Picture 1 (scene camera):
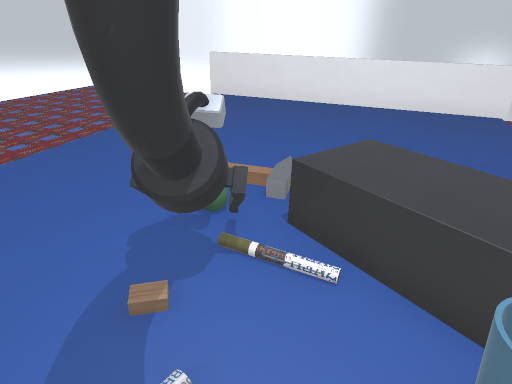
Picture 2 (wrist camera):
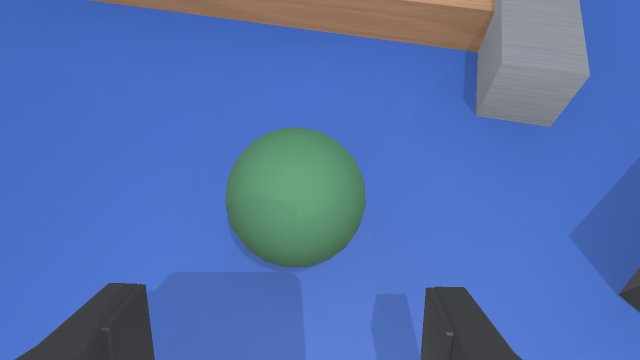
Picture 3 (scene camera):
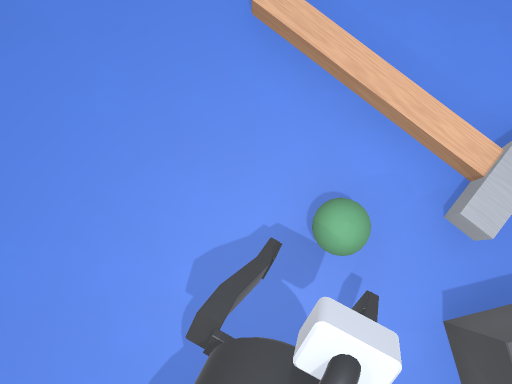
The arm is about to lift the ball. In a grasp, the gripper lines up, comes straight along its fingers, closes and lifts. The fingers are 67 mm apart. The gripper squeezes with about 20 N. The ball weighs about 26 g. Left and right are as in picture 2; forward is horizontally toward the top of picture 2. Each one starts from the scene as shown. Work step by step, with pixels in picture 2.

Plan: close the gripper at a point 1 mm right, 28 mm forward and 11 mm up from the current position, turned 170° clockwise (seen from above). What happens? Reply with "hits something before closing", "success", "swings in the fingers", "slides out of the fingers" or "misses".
Open fingertips: (156, 226) and (415, 187)
Their height above the table: 44 mm
Way in: clear.
The fingers overlap it by 11 mm from their tips.
They meet a corner or a slope.
That's too steep for friction to hold.
Answer: slides out of the fingers

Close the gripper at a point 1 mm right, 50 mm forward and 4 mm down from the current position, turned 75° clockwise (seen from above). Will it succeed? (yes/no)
Open fingertips: (276, 83) and (325, 262)
Their height above the table: 29 mm
Way in: clear.
The fingers overlap it by 19 mm from their tips.
Width at the pads: 42 mm
Once gripped, the pads press on it about 15° from head-on.
Weight: about 26 g
Center of mass: (296, 197)
The pads can hold that.
Answer: yes

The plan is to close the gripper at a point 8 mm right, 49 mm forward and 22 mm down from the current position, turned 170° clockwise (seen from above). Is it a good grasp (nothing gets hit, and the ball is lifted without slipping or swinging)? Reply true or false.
Open fingertips: (223, 206) and (412, 179)
Their height above the table: 11 mm
Way in: clear.
The fingers overlap it by 25 mm from their tips.
Width at the pads: 43 mm
Once gripped, the pads press on it head-on.
Weight: about 26 g
Center of mass: (296, 197)
The pads can hold that.
Answer: true

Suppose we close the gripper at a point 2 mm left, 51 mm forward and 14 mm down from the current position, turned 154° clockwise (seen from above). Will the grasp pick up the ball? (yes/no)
Open fingertips: (192, 214) and (376, 140)
Their height above the table: 19 mm
Way in: clear.
The fingers overlap it by 17 mm from their tips.
Width at the pads: 41 mm
Once gripped, the pads press on it about 15° from head-on.
Weight: about 26 g
Center of mass: (296, 197)
The pads can hold that.
Answer: yes

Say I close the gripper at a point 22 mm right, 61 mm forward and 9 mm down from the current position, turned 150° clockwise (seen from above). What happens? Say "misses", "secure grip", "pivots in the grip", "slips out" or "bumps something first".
Open fingertips: (272, 185) and (442, 103)
Their height above the table: 24 mm
Way in: a finger hits the ball at (252, 142).
Answer: bumps something first

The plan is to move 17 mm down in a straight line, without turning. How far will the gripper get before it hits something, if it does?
Path of the gripper's tip: (286, 327) to (291, 338)
Height above the table: 33 mm to 16 mm
Nothing is in the way.
Answer: All the way
